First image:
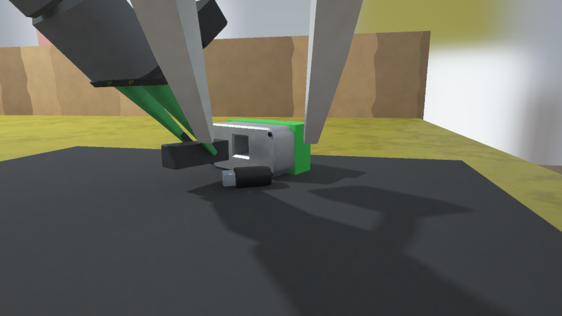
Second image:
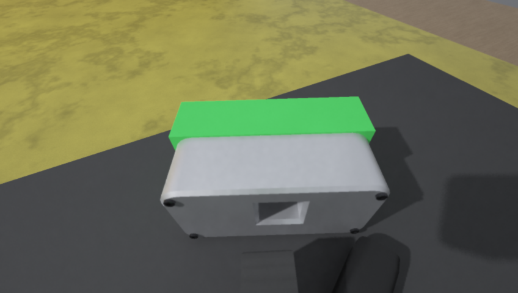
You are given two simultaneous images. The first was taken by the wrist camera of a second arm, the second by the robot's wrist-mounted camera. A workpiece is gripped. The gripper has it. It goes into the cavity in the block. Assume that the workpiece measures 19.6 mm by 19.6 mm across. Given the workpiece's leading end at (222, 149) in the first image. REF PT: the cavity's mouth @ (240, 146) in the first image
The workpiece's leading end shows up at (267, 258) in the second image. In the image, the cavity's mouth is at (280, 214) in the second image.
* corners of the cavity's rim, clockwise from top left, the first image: (233, 135), (247, 137), (247, 157), (233, 154)
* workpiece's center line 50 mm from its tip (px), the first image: (179, 155)
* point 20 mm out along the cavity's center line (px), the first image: (225, 149)
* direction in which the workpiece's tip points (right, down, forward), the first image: [0.61, -0.14, 0.78]
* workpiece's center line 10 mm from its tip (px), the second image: (268, 286)
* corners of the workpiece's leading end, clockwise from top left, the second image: (243, 252), (290, 249), (288, 263), (247, 265)
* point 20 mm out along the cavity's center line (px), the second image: (283, 261)
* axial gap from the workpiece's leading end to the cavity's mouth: 0.0185 m
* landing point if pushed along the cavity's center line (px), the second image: (266, 215)
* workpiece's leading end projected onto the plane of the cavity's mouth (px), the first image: (235, 146)
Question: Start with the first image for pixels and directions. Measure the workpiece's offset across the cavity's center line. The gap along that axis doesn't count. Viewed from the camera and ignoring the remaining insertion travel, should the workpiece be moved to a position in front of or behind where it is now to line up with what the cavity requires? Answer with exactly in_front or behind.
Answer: in_front
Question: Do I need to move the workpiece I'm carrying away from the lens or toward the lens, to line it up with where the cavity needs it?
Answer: I need to move it toward the lens.
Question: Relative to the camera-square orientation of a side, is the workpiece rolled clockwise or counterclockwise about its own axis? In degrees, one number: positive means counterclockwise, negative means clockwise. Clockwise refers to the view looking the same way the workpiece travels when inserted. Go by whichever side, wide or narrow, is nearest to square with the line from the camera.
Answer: -11
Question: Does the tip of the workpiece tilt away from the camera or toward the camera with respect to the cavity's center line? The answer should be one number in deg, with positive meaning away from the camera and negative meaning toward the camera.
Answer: 1
